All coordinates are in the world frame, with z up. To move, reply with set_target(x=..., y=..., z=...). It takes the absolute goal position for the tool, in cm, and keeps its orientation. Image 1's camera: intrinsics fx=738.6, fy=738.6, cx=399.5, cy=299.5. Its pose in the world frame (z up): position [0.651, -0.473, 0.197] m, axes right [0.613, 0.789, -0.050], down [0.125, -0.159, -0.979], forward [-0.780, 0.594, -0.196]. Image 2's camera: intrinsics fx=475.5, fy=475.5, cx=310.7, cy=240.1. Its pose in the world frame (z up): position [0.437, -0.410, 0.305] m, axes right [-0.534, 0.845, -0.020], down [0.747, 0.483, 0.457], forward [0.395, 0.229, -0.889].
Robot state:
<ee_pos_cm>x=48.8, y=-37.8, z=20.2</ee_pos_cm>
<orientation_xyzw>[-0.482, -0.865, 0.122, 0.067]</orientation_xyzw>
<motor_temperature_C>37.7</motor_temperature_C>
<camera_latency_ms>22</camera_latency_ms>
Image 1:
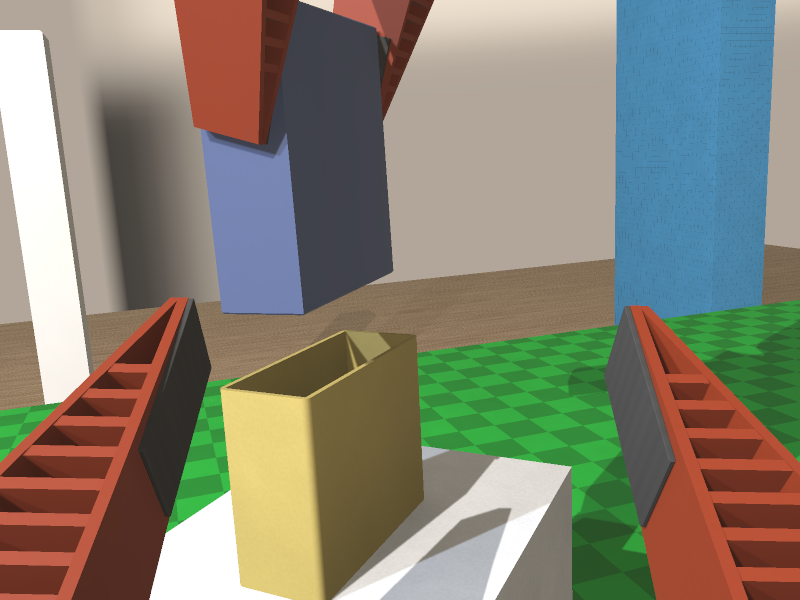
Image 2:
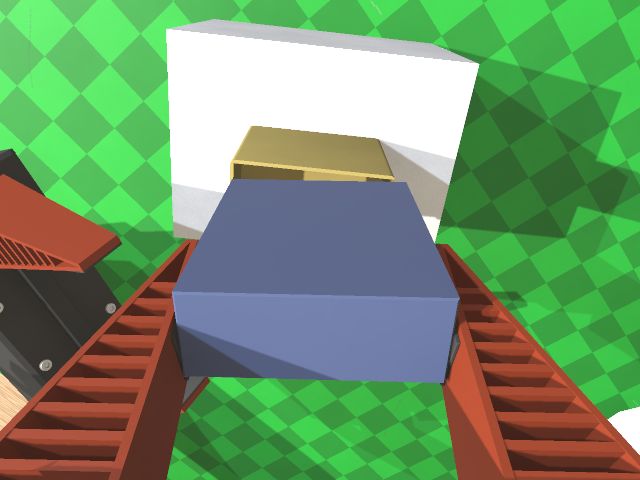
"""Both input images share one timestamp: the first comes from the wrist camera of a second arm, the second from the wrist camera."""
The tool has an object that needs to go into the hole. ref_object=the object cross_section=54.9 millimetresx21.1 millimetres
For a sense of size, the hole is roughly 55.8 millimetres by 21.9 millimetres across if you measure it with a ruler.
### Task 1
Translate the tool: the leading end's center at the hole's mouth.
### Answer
set_target(x=49.2, y=-37.9, z=18.5)
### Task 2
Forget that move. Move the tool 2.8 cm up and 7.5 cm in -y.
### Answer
set_target(x=48.8, y=-45.3, z=23.0)
